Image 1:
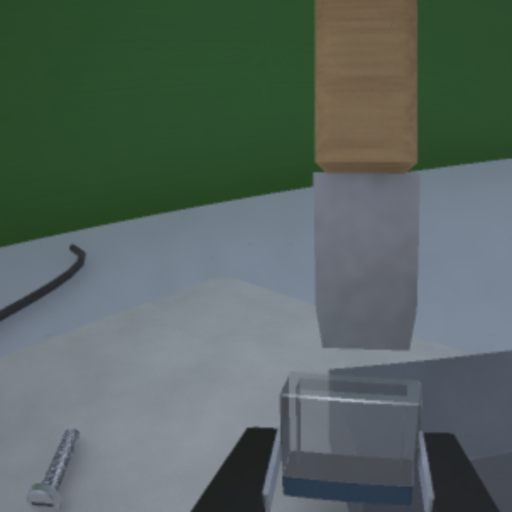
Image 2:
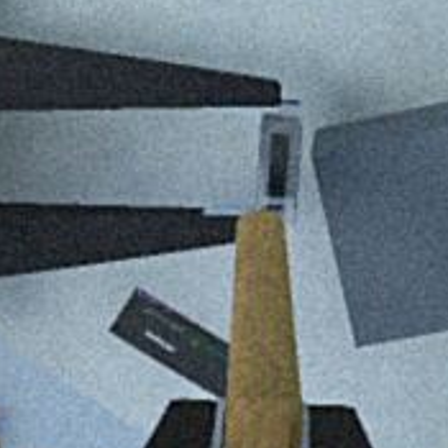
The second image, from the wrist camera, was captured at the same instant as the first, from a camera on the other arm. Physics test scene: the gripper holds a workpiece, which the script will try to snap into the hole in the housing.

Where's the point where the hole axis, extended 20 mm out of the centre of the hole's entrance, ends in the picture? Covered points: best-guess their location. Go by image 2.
(277, 201)
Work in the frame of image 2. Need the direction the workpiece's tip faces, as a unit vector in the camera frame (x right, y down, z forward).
[-0.01, -0.25, 0.97]
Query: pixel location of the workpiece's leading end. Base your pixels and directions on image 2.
(258, 197)
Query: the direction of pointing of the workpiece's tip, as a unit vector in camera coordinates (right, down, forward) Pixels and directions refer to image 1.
[0.00, 0.98, 0.21]
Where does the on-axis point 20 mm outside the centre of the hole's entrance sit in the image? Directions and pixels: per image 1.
(355, 296)
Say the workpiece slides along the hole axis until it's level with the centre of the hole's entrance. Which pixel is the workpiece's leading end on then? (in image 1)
(363, 399)
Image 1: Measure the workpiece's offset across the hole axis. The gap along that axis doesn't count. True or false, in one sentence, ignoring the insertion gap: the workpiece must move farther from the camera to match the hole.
True, it must move farther from the camera.
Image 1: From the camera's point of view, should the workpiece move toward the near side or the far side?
Toward the far side.
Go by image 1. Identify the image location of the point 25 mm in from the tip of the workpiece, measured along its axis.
(366, 219)
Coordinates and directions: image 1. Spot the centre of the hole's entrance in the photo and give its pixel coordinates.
(352, 387)
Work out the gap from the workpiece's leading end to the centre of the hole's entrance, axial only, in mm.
11.1
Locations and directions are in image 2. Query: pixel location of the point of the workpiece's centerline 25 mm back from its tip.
(258, 232)
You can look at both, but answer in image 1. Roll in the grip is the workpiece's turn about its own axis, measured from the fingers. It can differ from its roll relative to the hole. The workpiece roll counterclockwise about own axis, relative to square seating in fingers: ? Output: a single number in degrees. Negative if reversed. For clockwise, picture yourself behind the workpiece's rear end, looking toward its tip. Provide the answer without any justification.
-2
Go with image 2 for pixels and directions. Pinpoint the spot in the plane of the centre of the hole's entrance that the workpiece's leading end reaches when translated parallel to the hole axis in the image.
(259, 183)
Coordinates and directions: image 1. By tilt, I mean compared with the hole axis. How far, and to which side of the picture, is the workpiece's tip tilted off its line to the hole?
2° to the right
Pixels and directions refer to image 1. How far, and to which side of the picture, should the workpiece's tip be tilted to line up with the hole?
2° to the left
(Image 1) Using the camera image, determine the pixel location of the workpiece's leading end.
(365, 348)
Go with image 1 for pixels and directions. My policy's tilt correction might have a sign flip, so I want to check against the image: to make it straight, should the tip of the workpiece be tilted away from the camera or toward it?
The tip should be tilted away from the camera.
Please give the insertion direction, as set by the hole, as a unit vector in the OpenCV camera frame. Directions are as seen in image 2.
[0.03, -0.28, 0.96]
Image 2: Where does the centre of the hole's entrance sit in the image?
(278, 175)
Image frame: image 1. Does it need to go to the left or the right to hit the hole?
left
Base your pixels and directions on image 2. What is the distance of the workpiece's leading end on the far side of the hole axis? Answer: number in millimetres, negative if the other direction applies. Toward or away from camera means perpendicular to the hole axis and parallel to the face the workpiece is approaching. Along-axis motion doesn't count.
2.7
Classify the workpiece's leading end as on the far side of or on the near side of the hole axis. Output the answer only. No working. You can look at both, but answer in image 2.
far side
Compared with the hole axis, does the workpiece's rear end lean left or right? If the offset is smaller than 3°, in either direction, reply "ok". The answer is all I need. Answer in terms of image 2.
ok
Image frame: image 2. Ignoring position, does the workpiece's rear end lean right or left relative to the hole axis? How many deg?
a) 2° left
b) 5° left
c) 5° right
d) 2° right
d
